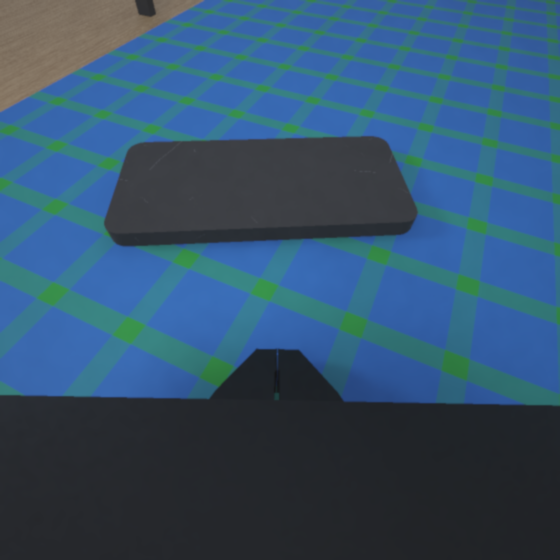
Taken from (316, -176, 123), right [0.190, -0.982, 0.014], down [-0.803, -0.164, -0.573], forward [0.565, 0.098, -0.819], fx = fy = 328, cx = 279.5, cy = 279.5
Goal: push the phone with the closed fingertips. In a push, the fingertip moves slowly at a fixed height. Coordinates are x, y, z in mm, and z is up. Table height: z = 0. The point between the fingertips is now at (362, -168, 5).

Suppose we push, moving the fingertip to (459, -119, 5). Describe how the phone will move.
It slides, and turns clockwise by about 25° (seen from above).

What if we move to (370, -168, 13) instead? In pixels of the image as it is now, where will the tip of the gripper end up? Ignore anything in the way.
(281, 329)

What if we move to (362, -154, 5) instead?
(239, 351)

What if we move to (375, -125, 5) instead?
(179, 309)

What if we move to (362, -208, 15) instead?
(394, 370)
